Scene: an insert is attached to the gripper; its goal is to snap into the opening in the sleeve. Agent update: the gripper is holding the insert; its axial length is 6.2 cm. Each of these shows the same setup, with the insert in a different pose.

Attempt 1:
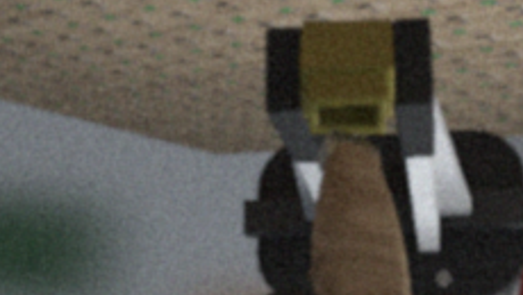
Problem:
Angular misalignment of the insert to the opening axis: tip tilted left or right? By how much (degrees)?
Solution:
Left, 3.6°

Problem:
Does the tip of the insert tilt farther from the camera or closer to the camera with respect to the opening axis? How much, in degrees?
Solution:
Farther, 0.2°

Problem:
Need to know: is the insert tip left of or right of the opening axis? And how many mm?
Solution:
0 mm

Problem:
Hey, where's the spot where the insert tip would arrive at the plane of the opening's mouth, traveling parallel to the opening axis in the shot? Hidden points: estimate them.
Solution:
[347, 130]

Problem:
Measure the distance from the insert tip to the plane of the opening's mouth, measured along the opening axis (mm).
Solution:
2 mm

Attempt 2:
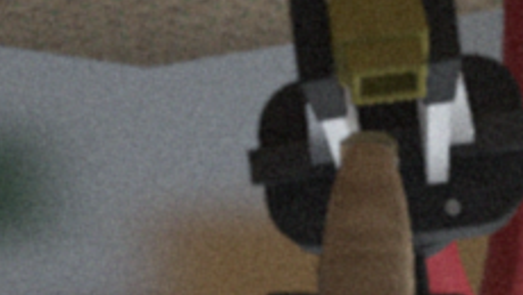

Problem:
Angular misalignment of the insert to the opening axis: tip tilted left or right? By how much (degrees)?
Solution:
Right, 6.6°

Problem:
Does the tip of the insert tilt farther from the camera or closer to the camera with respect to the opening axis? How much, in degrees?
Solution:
Farther, 8.0°

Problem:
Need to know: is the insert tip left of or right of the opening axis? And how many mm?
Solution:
Left, 5 mm

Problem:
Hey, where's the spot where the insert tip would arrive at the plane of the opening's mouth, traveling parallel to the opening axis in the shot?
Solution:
[361, 101]

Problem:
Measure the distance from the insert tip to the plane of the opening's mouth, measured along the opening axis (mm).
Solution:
10 mm

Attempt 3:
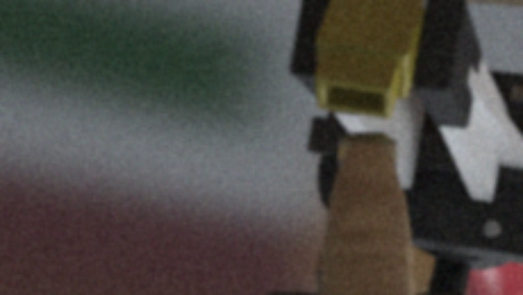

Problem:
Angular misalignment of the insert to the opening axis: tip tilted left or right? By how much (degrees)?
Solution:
Left, 9.9°

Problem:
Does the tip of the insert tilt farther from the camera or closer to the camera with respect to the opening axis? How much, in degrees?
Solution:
Farther, 12.3°

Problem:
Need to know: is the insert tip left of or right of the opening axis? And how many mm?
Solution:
Right, 5 mm

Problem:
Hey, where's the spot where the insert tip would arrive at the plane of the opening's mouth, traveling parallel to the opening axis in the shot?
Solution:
[374, 115]

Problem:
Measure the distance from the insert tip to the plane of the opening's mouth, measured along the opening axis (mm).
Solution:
6 mm

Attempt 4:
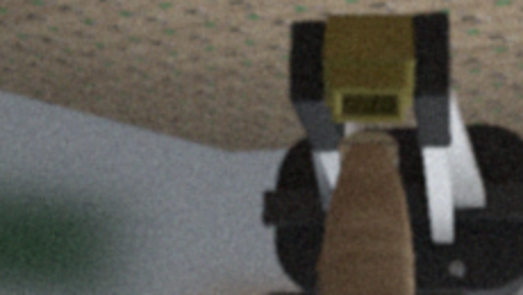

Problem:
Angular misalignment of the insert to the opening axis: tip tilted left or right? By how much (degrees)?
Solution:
0.0°

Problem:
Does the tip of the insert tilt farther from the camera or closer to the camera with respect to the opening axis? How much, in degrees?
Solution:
0.0°

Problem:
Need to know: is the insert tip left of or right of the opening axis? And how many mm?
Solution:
0 mm

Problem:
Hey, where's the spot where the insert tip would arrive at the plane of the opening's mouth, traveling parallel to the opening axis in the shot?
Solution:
[368, 106]

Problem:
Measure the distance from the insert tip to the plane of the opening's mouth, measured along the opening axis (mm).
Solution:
9 mm

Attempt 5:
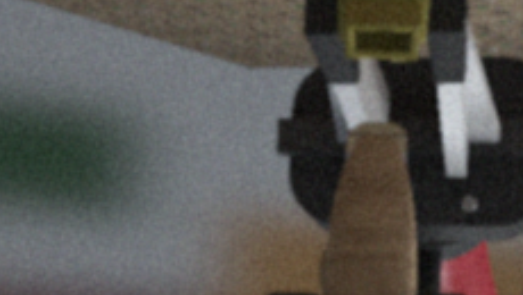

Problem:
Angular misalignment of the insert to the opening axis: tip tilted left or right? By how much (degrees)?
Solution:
0.0°

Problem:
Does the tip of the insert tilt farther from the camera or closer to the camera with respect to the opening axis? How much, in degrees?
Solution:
Farther, 2.3°

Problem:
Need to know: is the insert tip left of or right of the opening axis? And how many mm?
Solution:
0 mm

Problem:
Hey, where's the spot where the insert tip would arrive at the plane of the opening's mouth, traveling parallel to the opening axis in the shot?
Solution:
[381, 58]

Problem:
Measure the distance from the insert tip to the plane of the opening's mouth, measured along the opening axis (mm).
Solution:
19 mm

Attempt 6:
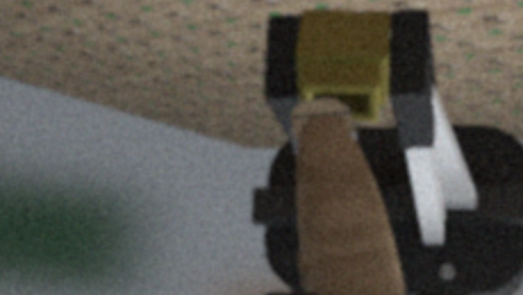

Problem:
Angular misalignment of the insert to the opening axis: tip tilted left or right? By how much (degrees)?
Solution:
Left, 13.6°

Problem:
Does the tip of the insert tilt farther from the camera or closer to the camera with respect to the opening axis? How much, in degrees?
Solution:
Closer, 8.9°

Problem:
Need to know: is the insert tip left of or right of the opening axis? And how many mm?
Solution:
Left, 4 mm

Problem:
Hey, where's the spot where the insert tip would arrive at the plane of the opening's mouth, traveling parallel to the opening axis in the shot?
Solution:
[320, 77]

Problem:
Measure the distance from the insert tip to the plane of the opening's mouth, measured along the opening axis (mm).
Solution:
8 mm

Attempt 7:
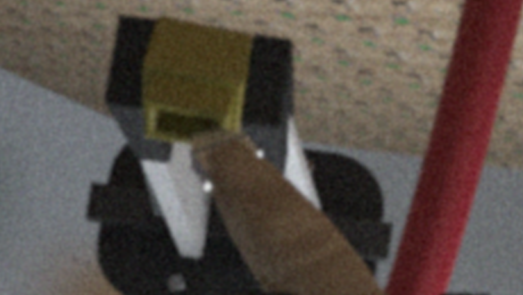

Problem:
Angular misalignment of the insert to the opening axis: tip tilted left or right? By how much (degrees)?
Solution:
Left, 34.9°

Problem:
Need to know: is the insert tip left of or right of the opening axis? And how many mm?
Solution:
Right, 4 mm

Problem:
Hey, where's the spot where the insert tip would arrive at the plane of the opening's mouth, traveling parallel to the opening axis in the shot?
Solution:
[208, 129]

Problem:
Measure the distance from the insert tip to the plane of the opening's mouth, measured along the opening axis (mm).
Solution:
2 mm

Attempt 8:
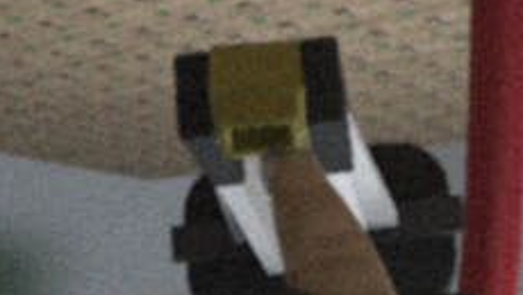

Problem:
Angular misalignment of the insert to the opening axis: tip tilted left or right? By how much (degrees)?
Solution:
Left, 11.5°

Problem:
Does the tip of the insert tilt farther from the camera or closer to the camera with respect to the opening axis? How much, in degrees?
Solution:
Farther, 2.1°

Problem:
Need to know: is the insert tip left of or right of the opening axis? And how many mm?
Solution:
Right, 4 mm

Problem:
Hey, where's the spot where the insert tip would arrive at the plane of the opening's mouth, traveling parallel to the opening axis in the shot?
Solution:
[282, 149]

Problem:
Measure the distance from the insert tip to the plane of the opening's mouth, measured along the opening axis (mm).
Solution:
1 mm
